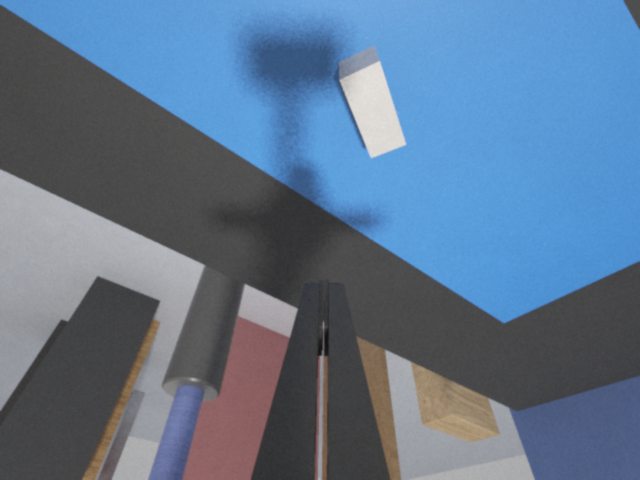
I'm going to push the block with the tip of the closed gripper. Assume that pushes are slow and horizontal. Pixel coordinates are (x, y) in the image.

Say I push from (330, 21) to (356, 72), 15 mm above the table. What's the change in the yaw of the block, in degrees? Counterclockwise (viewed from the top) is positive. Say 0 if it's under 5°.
0
